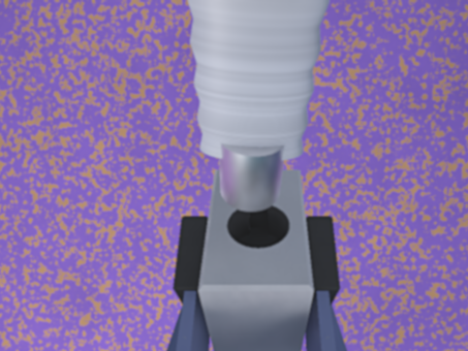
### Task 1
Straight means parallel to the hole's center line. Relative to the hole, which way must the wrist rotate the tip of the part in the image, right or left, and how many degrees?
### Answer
Right, 3 degrees
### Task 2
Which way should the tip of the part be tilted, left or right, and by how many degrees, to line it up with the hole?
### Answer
Right, 3 degrees
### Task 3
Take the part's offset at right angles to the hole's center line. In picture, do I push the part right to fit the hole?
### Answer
Yes
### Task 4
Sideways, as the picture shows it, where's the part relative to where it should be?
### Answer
Too far left
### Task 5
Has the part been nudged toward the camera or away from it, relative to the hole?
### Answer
Away from it
